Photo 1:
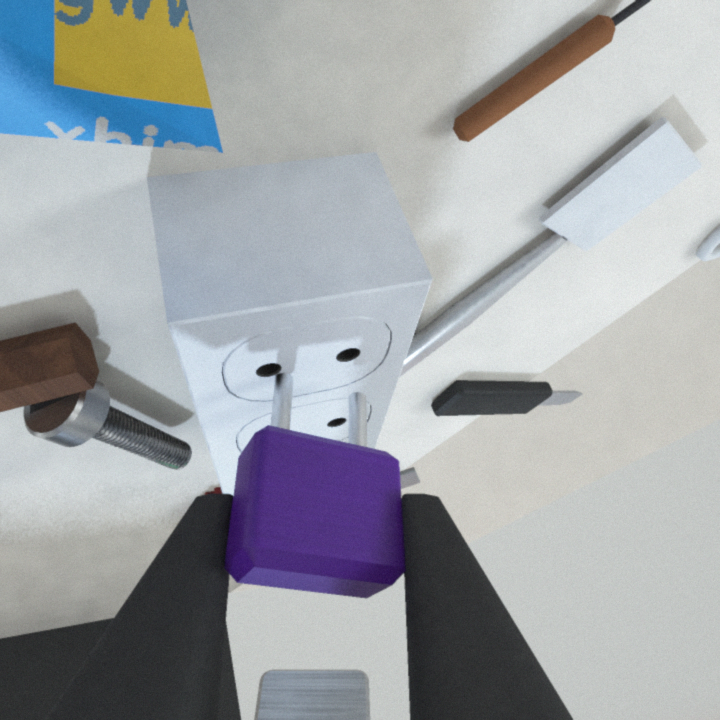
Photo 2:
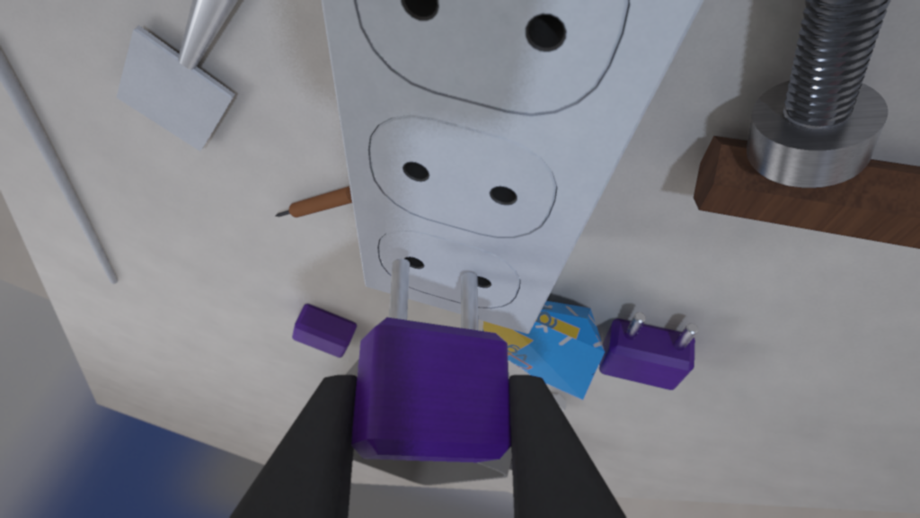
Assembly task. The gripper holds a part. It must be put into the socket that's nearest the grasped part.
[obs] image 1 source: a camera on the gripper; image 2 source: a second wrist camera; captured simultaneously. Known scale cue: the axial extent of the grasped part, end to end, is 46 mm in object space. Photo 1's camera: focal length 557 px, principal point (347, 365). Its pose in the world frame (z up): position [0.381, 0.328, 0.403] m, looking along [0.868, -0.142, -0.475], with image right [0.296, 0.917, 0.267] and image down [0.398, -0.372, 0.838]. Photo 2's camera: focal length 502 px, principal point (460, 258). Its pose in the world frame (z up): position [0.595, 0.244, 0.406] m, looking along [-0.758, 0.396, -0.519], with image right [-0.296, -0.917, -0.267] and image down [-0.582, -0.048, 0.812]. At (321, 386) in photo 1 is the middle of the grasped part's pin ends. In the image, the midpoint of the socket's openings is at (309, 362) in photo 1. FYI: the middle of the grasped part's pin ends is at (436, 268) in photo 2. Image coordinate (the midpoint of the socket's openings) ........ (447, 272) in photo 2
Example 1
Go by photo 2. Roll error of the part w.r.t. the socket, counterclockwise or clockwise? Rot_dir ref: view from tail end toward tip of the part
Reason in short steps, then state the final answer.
Across its tip, its midline runs from (393, 260) to (476, 275)
Matched to the socket, that would run from (390, 266) to (480, 269)
So it's rolled about 21° clockwise
Answer: Clockwise
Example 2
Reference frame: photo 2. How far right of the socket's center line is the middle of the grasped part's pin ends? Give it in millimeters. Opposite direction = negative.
-3.2
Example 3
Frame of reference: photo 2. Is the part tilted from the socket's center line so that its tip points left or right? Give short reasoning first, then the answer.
Tip at (436, 268)
30 mm back along its center line: (433, 385)
If it were straight, that would be at (397, 376)
The difference has a component of 37.0 px right
At about 4.35 px/mm, that's 37.0 / 4.35 = 8.5 mm
Its tail end leans asin(8.5 / 30) = 16° that way, so its tip points left
Answer: Left
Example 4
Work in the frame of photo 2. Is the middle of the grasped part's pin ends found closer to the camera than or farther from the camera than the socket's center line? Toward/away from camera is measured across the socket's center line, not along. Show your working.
Photo 2: tip at (436, 268), socket at (447, 272)
Photo 1: tip at (321, 386), socket at (309, 362)
Let g be the gap along the axis, d the offset away from photo 2's camera, and s the offset to the right in photo 2
s ≈ -3.2 mm
In photo 2 it looks -0.1 mm out along the axis: 0.87 g + 0.49 d + 0.01 s = -0.1
In photo 1 it looks 6.3 mm out along the axis: 0.87 g - 0.48 d - 0.14 s = 6.3
Solving: g = 3.4 mm, d = -6.1 mm
Answer: Closer
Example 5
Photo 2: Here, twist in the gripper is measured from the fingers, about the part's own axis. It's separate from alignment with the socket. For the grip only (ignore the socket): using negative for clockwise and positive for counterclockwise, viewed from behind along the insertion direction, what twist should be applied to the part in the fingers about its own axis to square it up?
25°
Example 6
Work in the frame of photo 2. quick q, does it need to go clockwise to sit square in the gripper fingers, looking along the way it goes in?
no
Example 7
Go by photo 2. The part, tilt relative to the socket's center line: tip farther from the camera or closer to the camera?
Closer
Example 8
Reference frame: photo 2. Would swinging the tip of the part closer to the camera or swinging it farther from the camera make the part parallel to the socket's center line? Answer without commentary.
Farther
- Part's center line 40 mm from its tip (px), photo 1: (316, 553)
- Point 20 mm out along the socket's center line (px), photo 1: (330, 440)
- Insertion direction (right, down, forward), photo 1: [-0.27, -0.84, 0.48]
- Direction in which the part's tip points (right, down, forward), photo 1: [0.00, -0.81, 0.59]
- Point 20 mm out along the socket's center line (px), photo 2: (425, 338)
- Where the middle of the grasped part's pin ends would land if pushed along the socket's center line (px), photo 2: (439, 257)
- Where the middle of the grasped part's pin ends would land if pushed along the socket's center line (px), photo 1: (318, 374)
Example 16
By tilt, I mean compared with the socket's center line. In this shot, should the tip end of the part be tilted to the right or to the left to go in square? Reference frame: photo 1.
It should be tilted to the left.
